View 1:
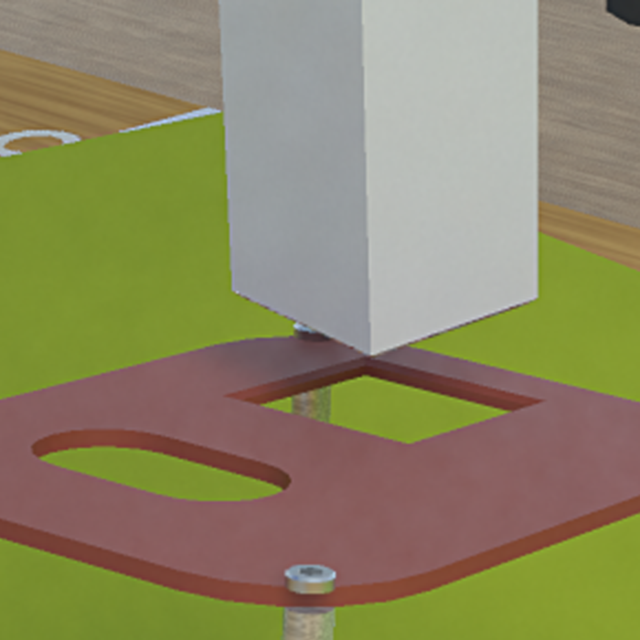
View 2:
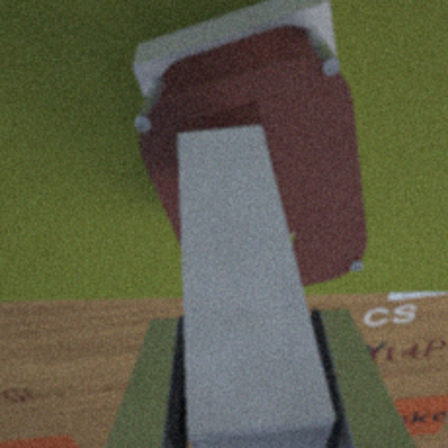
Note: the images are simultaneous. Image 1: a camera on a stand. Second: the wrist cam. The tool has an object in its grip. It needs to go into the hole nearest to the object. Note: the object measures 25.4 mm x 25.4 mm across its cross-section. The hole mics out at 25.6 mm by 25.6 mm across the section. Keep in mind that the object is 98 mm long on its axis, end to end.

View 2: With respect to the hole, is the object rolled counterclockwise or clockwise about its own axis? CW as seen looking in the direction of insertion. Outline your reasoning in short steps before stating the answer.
Across its tip, its midline runs from (186, 168) to (259, 160)
Matched to the hole, that would run from (188, 174) to (258, 153)
So it's rolled about 13° clockwise
Final answer: Clockwise
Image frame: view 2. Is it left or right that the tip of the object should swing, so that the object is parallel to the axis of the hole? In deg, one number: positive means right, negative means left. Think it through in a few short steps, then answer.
Tip at (222, 164)
50 mm back along its center line: (237, 277)
If it were straight, that would be at (220, 255)
The difference has a component of 18.4 px right
At about 4.0 px/mm, that's 18.4 / 4.0 = 4.6 mm
Its back end leans asin(4.6 / 50) = 5° that way, so its tip points left
Final answer: 5
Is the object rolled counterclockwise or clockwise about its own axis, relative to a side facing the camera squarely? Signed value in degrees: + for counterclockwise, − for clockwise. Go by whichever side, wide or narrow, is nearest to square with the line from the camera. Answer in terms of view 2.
-3
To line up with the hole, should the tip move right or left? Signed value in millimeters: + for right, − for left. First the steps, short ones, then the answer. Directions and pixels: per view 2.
Tip at (222, 164), hole at (227, 150)
Gap along the axis ≈ 11.5 mm
Pushed straight in, it lands at (223, 149)
Its miss has a component of 4.1 px left
Scale that way ≈ 2.92 px/mm
Offset = 4.1 / 2.92 = 1.4 mm
Final answer: 1.4
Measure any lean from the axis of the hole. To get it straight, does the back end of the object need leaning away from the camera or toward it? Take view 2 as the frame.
Toward the camera
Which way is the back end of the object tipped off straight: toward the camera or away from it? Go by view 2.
The back end is tipped away from the camera.
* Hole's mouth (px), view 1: (385, 398)
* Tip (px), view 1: (385, 300)
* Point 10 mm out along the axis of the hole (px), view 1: (389, 316)
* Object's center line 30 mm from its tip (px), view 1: (379, 55)
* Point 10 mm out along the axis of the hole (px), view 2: (227, 163)
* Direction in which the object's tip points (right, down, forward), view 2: [-0.09, -0.78, 0.62]
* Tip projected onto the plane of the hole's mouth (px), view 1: (380, 395)
